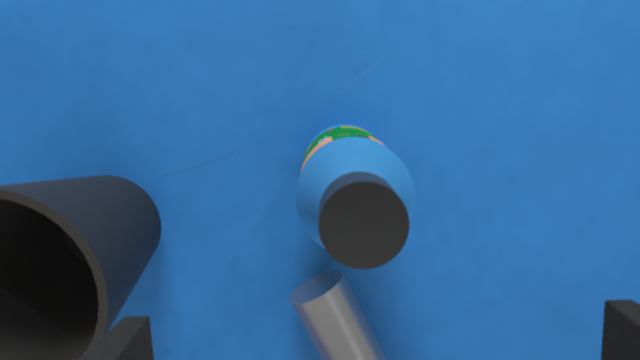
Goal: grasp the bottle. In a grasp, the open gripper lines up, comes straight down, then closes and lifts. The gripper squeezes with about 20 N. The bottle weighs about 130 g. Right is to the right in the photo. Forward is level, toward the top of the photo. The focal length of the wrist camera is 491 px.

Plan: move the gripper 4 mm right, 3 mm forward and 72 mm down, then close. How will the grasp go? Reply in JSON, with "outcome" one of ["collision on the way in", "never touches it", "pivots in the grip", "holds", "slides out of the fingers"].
{"outcome": "holds"}

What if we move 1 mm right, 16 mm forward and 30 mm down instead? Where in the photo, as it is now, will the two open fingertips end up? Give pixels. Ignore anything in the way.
[193, 249] and [549, 236]

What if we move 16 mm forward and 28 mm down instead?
[186, 251] and [547, 238]

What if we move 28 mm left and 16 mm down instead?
[64, 330] and [453, 316]
